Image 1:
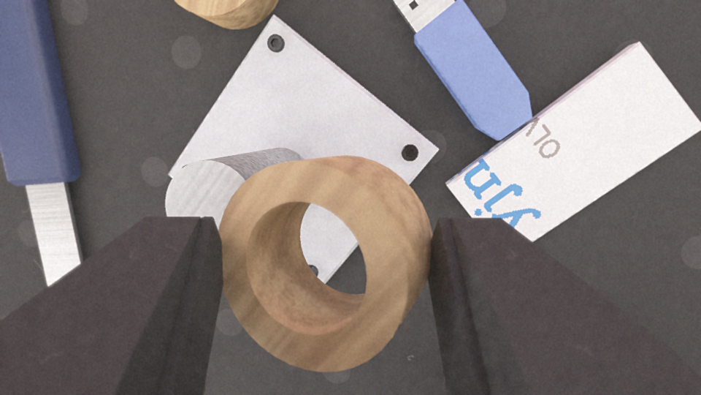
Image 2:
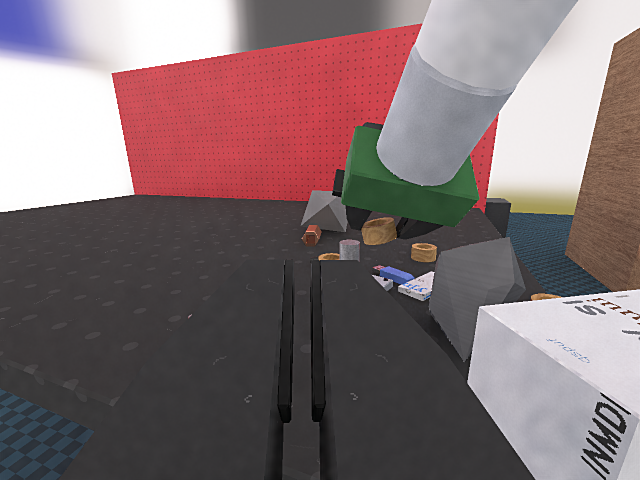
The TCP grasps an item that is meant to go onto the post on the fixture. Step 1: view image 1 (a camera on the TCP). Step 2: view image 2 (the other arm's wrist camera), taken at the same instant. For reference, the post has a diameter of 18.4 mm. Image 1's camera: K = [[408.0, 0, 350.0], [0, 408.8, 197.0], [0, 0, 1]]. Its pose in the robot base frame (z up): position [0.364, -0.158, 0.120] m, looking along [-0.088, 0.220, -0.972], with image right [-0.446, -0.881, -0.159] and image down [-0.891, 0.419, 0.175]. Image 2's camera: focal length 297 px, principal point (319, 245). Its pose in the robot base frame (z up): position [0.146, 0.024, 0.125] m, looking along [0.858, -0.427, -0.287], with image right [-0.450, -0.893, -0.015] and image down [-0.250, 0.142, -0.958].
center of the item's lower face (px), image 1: (348, 241)
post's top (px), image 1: (210, 208)
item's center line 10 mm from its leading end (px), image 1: (321, 257)
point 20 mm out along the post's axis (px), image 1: (140, 237)
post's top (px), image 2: (349, 242)
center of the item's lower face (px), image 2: (380, 239)
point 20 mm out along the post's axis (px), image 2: (350, 220)
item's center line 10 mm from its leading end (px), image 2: (378, 228)
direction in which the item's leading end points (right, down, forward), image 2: [0.25, 0.93, 0.26]
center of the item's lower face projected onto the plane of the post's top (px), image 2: (380, 243)
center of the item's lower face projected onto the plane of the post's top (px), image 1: (351, 235)
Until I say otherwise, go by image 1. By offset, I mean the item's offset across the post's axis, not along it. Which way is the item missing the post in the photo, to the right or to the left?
It's missing it to the right.
